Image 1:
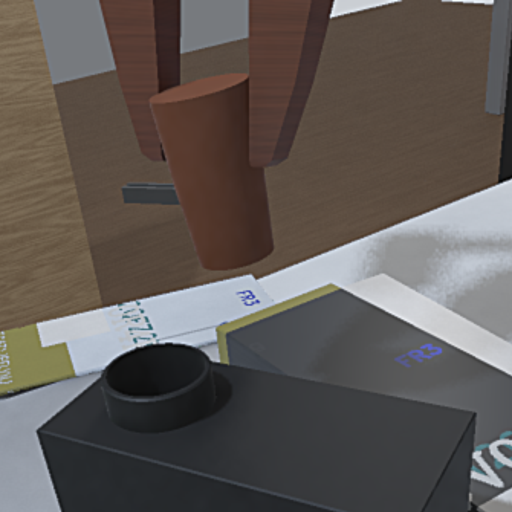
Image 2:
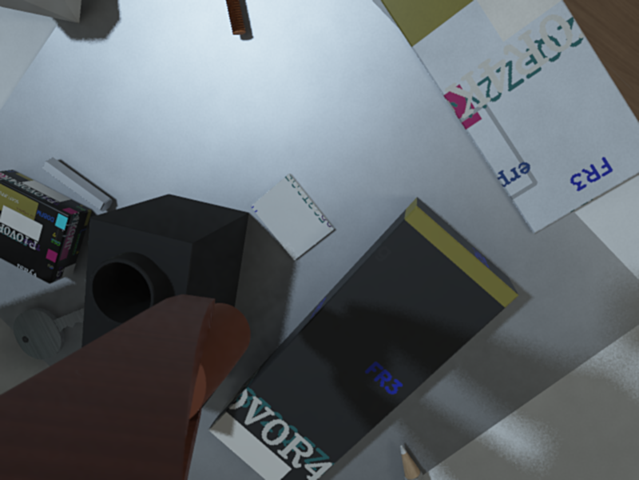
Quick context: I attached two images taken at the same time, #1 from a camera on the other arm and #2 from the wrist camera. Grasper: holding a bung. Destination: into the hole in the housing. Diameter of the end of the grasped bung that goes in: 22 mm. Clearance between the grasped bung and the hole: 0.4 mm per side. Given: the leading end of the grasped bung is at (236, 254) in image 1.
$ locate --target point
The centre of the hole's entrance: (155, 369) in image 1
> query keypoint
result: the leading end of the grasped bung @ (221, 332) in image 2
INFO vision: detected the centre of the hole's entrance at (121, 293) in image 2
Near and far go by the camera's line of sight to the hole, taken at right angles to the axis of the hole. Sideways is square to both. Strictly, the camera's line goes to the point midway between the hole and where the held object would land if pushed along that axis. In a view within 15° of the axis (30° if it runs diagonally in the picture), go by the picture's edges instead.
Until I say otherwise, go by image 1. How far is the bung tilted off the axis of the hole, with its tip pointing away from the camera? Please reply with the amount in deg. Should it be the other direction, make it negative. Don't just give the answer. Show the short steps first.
Tip at (236, 254)
30 mm back along its center line: (208, 132)
If it were straight, that would be at (223, 132)
The difference has a component of 2.3 px farther from the camera
At about 1.19 px/mm, that's 2.3 / 1.19 = 1.9 mm
Its tail end leans asin(1.9 / 30) = 4° that way, so its tip points closer to the camera
Answer: -4

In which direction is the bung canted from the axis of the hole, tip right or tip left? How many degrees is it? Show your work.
Tip at (236, 254)
30 mm back along its center line: (208, 132)
If it were straight, that would be at (223, 132)
The difference has a component of 14.3 px left
At about 4.3 px/mm, that's 14.3 / 4.3 = 3.3 mm
Its tail end leans asin(3.3 / 30) = 6° that way, so its tip points right
Answer: Right, 6°

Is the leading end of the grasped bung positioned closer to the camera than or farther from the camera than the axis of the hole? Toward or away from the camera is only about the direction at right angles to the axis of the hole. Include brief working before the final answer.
Image 1: tip at (236, 254), hole at (155, 369)
Image 2: tip at (221, 332), hole at (121, 293)
Let g be the gap along the axis, d the offset away from image 1's camera, and s the offset to the right in image 1
s ≈ 23.2 mm
In image 1 it looks 24.7 mm out along the axis: 0.87 g + 0.49 d - 0.04 s = 24.7
In image 2 it looks -18.9 mm out along the axis: 0.61 g - 0.78 d + 0.09 s = -18.9
Solving: g = 9.9 mm, d = 34.7 mm
Answer: Farther

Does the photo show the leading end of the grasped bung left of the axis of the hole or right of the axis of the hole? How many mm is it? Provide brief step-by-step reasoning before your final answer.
Tip at (236, 254), hole at (155, 369)
Gap along the axis ≈ 9.9 mm
Pushed straight in, it lands at (240, 290)
Its miss has a component of 95.3 px right
Scale that way ≈ 4.11 px/mm
Offset = 95.3 / 4.11 = 23.2 mm
Answer: Right, 23.2 mm

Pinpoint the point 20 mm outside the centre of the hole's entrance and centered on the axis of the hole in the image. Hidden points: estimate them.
(140, 287)

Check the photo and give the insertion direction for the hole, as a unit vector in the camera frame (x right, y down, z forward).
[0.10, 0.79, 0.60]

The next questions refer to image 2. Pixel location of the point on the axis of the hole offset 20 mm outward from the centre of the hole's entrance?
(84, 314)

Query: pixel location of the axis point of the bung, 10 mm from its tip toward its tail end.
(209, 342)

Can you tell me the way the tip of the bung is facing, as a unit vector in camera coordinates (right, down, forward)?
[0.18, -0.11, 0.98]

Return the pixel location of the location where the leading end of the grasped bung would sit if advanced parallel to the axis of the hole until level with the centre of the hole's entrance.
(232, 320)

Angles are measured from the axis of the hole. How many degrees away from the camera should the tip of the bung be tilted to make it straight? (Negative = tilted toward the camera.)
-5°

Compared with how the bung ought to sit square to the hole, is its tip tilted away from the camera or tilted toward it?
Away from the camera
